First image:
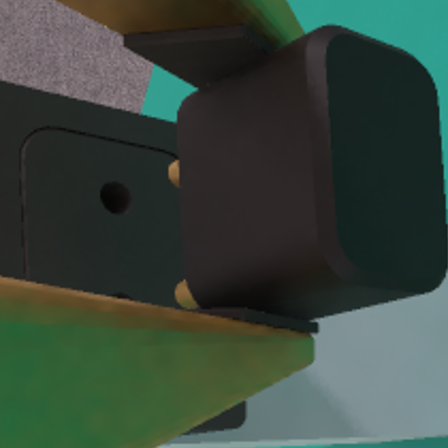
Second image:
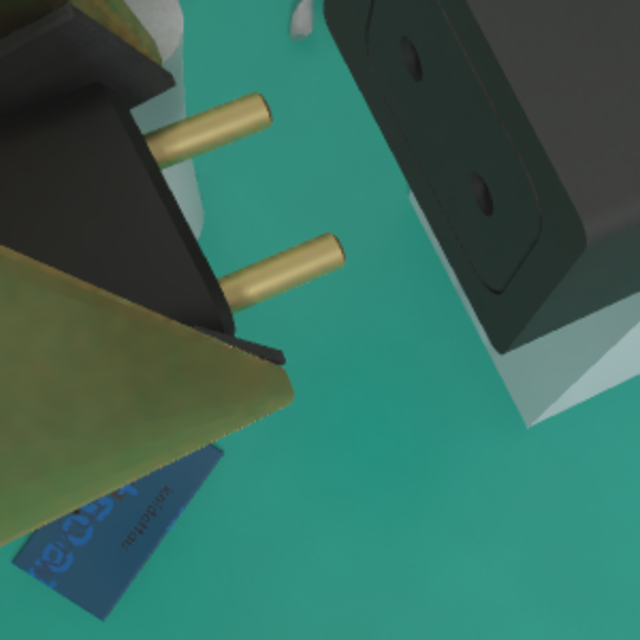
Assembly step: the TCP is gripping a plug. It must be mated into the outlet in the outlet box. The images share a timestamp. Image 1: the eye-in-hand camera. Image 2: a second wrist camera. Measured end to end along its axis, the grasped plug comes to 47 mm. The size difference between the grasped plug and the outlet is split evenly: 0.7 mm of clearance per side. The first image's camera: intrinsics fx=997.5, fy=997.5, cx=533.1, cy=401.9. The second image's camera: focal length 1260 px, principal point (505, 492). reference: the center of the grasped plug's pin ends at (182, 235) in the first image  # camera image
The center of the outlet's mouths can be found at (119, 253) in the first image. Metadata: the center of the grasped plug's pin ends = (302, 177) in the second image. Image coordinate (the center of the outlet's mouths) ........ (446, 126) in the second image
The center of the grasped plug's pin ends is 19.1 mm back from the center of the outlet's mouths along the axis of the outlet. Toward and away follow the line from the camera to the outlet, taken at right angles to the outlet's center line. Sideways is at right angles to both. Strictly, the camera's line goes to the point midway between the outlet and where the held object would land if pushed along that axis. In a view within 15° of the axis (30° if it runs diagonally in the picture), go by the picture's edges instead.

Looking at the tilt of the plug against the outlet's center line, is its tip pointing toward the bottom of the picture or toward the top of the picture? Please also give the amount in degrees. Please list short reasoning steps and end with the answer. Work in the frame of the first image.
Tip at (182, 235)
30 mm back along its center line: (304, 191)
If it were straight, that would be at (304, 192)
The difference has a component of 1.7 px toward the top of the picture
At about 7.55 px/mm, that's 1.7 / 7.55 = 0.2 mm
Its rear end leans asin(0.2 / 30) = 0° that way
Answer: 0°
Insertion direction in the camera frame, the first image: [-0.78, 0.09, 0.62]
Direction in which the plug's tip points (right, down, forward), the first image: [-0.78, 0.10, 0.62]
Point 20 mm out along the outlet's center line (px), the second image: (298, 185)
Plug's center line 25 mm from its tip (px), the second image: (103, 258)
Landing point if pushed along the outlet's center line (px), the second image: (443, 121)
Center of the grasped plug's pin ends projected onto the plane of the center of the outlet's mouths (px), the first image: (119, 257)
